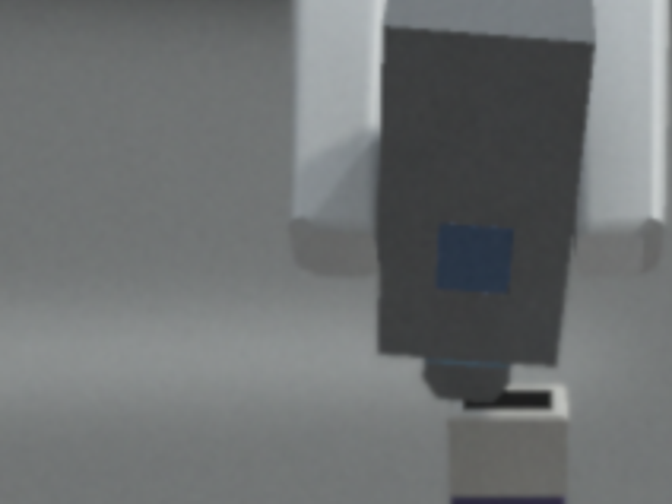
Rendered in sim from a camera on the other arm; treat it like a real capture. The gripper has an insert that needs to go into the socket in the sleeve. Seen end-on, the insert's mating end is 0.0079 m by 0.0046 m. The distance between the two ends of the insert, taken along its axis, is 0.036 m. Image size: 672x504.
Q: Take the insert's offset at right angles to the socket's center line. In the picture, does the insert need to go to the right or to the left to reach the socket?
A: It needs to go to the right.
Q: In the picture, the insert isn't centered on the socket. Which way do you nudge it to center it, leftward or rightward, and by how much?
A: Rightward, 3.9 mm
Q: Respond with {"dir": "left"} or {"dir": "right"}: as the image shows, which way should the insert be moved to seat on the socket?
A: {"dir": "right"}
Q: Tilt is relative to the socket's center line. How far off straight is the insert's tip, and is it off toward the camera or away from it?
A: 14°, away from the camera
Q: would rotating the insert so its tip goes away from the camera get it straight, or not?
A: no
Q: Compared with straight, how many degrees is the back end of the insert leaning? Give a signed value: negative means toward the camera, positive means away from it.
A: -14°
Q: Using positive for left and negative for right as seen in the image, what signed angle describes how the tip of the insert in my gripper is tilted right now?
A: 4°
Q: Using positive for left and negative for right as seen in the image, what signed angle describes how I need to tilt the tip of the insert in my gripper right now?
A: -4°
